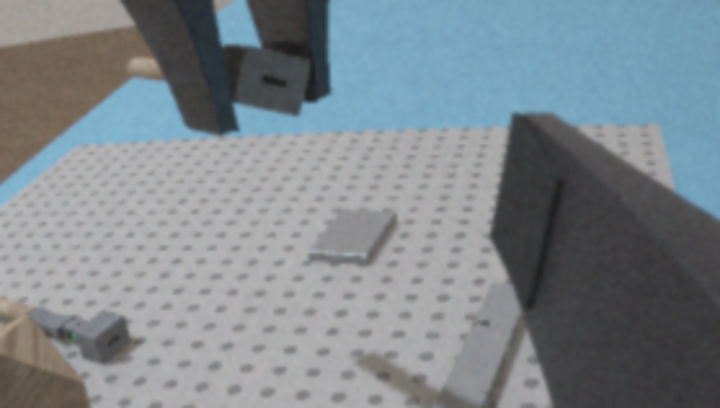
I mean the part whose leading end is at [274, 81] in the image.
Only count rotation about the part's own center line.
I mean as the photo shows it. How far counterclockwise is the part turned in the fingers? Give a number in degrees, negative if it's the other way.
-29
